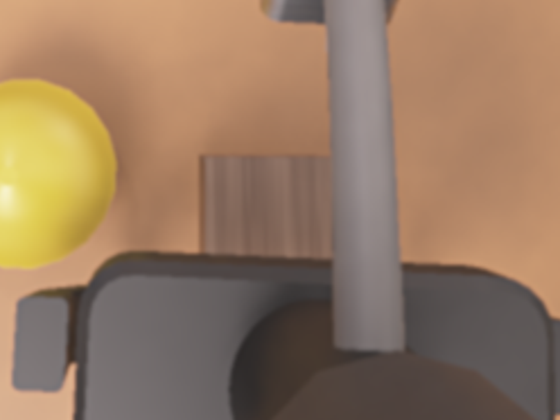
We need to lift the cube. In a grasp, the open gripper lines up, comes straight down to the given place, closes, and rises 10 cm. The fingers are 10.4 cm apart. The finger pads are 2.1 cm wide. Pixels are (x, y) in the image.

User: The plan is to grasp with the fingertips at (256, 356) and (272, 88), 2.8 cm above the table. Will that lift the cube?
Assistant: Yes.
